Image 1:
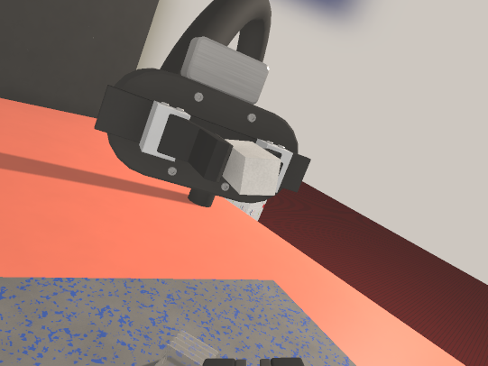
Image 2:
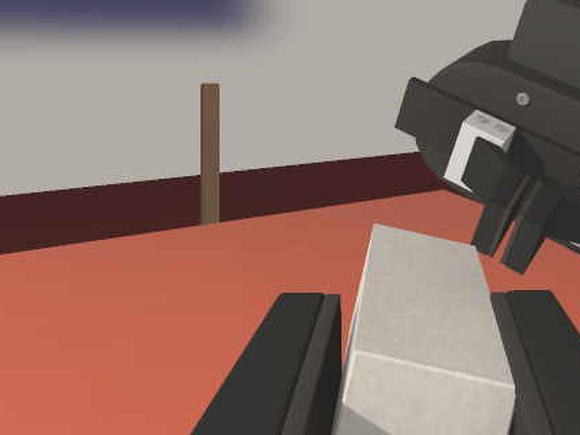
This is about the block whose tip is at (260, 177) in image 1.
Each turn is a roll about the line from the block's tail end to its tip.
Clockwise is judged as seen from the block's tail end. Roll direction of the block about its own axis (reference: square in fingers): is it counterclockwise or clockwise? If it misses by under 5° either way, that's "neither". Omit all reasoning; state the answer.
clockwise
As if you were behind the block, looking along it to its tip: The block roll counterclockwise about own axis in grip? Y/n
no
